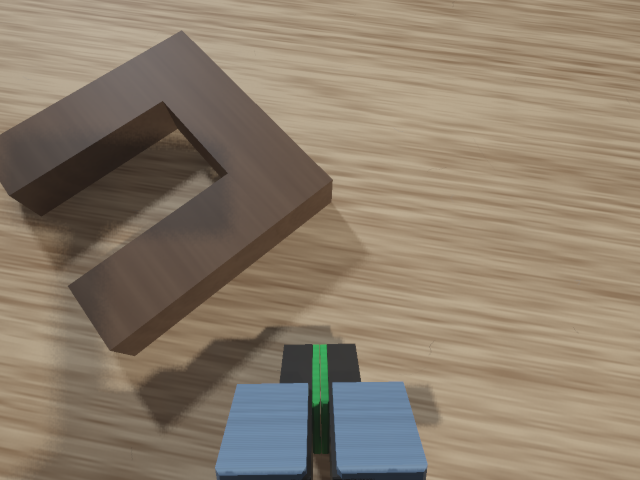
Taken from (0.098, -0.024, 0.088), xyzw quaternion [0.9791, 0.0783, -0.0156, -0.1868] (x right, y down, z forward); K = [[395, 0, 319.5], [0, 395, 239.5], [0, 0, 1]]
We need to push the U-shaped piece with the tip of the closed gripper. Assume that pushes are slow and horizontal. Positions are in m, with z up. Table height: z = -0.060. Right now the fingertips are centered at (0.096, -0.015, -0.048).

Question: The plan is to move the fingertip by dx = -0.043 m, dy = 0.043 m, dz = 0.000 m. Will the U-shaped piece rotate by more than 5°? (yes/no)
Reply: no
